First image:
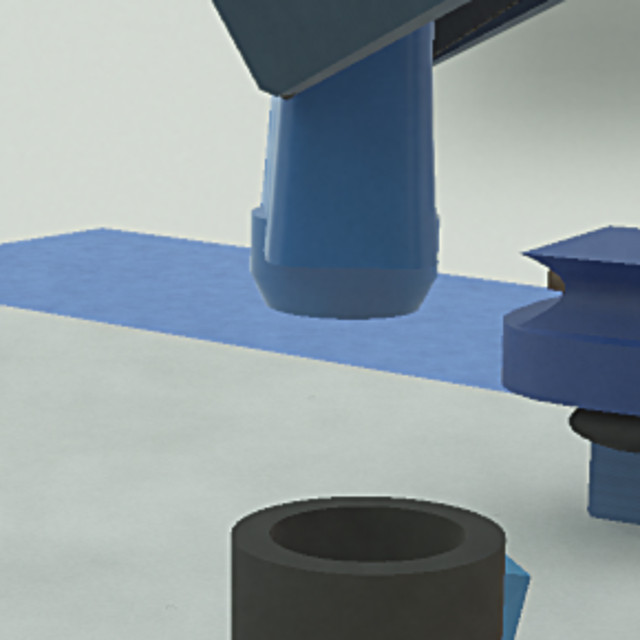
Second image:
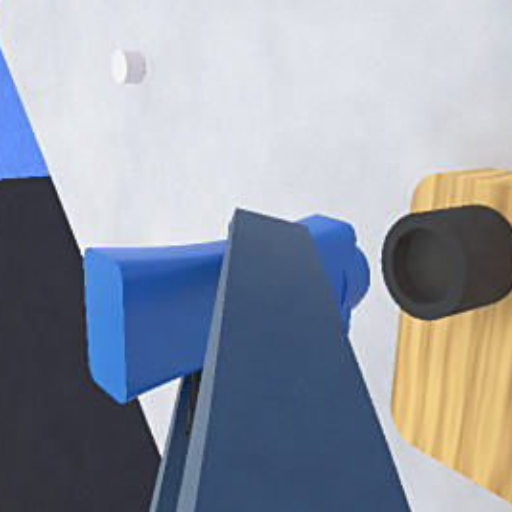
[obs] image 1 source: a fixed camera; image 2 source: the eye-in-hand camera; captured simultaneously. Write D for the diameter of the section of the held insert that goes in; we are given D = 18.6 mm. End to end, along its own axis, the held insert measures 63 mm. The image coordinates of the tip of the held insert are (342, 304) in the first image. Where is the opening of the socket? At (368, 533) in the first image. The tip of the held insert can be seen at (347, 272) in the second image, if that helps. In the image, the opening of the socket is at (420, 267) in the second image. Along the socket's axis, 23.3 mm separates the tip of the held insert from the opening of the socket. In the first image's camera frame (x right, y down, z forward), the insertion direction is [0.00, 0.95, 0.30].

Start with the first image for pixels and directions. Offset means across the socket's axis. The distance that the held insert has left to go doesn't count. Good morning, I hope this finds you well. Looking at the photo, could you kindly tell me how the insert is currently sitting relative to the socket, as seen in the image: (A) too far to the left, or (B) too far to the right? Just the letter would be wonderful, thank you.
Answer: A
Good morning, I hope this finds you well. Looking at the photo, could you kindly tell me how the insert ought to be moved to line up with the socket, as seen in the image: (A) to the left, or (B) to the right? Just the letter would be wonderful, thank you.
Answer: B
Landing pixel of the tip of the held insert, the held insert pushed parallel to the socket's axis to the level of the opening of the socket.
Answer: (340, 529)
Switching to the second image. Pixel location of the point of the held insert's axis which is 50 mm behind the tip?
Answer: (164, 312)
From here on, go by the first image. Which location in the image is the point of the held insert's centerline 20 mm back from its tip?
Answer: (349, 99)
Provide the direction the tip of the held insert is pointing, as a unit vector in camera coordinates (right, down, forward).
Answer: [-0.02, 0.95, 0.30]
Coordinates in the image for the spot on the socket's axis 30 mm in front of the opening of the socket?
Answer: (372, 238)
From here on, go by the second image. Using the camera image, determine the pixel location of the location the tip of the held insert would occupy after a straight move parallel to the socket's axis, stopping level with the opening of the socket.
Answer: (413, 259)
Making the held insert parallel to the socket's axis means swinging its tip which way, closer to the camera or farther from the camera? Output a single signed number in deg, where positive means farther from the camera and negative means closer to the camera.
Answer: -1
